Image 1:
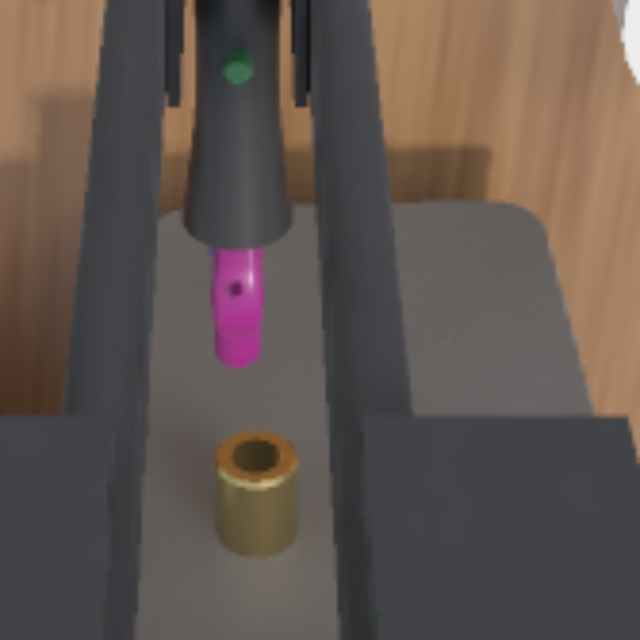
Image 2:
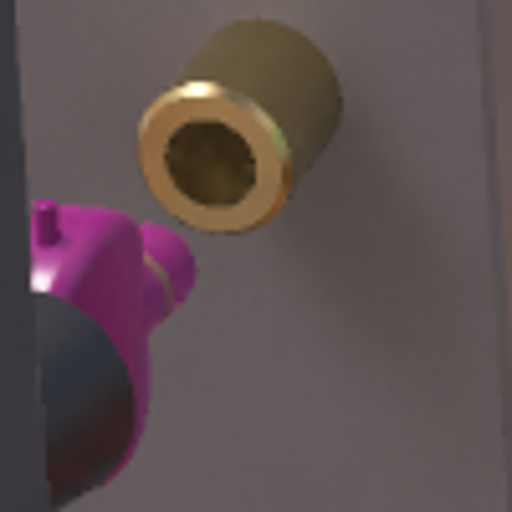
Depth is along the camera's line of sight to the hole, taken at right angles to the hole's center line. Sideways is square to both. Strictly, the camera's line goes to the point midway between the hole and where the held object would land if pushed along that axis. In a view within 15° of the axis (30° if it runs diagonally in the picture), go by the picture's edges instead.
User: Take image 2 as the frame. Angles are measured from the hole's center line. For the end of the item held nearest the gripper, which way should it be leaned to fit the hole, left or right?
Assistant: right
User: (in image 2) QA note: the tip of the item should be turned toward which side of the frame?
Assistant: Left
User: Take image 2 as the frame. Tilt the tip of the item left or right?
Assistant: Left
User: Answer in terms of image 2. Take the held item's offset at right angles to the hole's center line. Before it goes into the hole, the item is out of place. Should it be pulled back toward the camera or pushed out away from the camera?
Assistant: Pushed out
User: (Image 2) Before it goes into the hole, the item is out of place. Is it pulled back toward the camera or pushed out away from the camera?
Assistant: Pulled back
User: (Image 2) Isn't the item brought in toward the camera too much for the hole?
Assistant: Yes
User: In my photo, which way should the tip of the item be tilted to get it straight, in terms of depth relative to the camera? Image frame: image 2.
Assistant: Toward the camera
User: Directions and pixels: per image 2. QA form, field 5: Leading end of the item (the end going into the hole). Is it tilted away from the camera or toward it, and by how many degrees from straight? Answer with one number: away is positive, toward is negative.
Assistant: 3°
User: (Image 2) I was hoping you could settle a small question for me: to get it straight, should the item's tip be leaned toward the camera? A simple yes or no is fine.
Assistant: Yes
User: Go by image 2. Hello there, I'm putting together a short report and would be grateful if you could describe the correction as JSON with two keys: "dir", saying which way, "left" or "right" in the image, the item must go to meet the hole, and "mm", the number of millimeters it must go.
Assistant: {"dir": "left", "mm": 1}
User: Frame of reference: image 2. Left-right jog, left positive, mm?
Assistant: 1 mm
